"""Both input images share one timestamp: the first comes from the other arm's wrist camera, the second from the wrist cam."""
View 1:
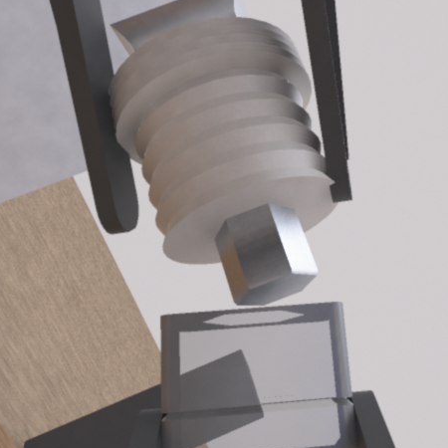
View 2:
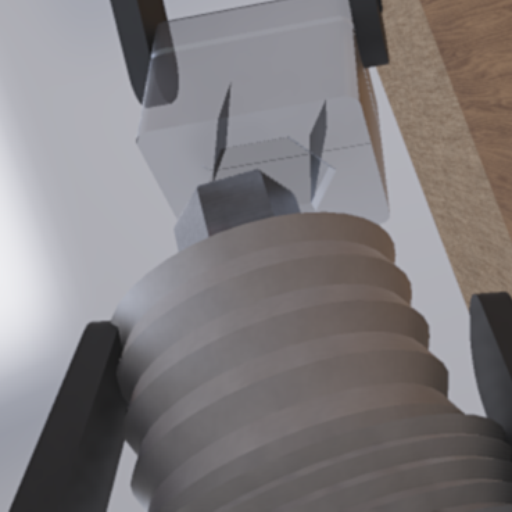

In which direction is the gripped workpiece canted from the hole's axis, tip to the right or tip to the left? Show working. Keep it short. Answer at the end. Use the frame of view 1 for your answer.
Tip at (277, 290)
50 mm back along its center line: (205, 81)
If it were straight, that would be at (260, 57)
The difference has a component of 57.6 px to the left
At about 4.63 px/mm, that's 57.6 / 4.63 = 12.4 mm
Its tail end leans asin(12.4 / 50) = 14° that way, so its tip points to the right
So: right
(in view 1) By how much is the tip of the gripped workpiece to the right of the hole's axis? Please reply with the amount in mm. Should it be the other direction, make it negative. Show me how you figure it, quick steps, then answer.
Tip at (277, 290), hole at (253, 318)
Gap along the axis ≈ 4.7 mm
Pushed straight in, it lands at (278, 315)
Its miss has a component of 25.3 px to the right
Scale that way ≈ 5.39 px/mm
Offset = 25.3 / 5.39 = 4.7 mm
So: +4.7
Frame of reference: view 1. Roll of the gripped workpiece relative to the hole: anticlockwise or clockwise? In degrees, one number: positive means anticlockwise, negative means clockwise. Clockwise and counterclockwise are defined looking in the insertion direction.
-9
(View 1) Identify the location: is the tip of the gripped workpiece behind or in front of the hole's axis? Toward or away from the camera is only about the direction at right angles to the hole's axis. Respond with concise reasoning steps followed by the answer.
View 1: tip at (277, 290), hole at (253, 318)
View 2: tip at (233, 206), hole at (270, 181)
Let g be the gap along the axis, d the offset away from view 1's camera, and s the offset to the right in view 1
s ≈ 4.7 mm
In view 1 it looks 4.8 mm out along the axis: 0.99 g - 0.12 d = 4.8
In view 2 it looks 3.4 mm out along the axis: 0.77 g + 0.61 d + 0.16 s = 3.4
Solving: g = 4.7 mm, d = -1.5 mm
So: in front
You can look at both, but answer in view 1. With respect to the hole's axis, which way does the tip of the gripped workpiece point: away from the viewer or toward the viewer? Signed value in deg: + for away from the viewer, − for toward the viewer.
-7
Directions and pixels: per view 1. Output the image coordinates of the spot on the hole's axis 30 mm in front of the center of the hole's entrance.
(245, 168)
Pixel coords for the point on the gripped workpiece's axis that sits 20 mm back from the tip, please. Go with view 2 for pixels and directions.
(271, 341)
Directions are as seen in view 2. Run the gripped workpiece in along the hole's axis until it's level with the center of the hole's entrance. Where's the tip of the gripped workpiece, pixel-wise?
(235, 179)
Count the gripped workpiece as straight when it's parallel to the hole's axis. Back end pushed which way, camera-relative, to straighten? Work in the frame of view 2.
Toward the camera.
